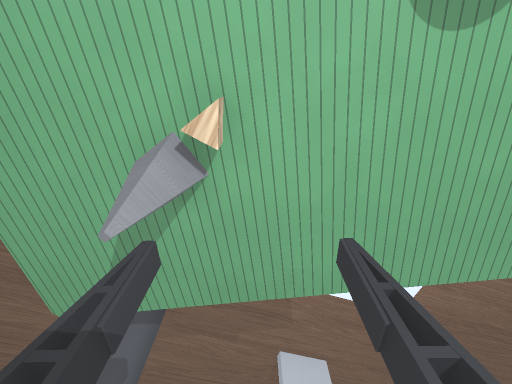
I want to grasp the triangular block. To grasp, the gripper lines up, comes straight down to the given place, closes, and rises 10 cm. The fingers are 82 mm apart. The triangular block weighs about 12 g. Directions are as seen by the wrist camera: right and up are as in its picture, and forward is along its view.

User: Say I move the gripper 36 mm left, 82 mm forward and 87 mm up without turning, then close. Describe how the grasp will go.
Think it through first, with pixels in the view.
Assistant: Open fingertips: (155, 119) and (257, 117)
Their height above the table: 28 mm
Way in: clear.
The fingers overlap it by 3 mm from their tips.
Width at the pads: 23 mm
Once gripped, the pads press on it about 25° from head-on.
Weight: about 12 g
Center of mass: (208, 124), 6 mm horizontally from the middle of where it's gripped
The pads can hold that.
Answer: It's held firmly, and lifts cleanly.

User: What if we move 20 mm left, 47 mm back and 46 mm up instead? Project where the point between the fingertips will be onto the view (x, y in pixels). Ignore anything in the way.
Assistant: (164, 120)

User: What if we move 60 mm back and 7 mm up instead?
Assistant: (238, 291)

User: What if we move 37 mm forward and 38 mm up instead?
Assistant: (250, 175)

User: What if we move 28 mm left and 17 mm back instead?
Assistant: (175, 262)

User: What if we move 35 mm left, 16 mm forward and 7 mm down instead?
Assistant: (182, 257)

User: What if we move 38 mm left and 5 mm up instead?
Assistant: (164, 241)

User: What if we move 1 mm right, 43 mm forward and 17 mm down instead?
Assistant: (252, 260)
